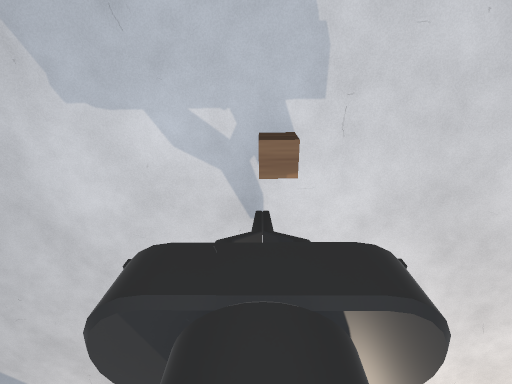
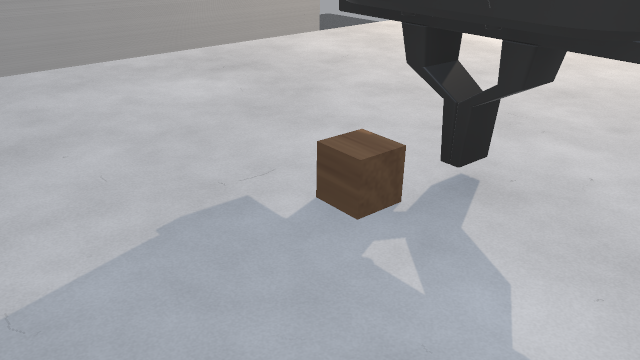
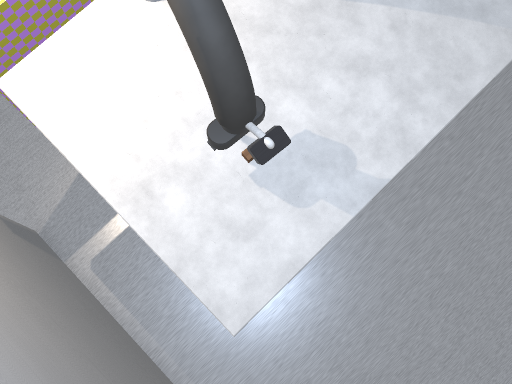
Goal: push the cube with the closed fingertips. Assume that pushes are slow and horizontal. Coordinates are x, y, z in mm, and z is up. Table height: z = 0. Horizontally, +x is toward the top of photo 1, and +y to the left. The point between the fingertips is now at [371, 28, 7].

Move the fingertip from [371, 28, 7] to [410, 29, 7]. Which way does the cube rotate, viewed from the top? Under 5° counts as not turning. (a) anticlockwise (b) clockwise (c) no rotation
b
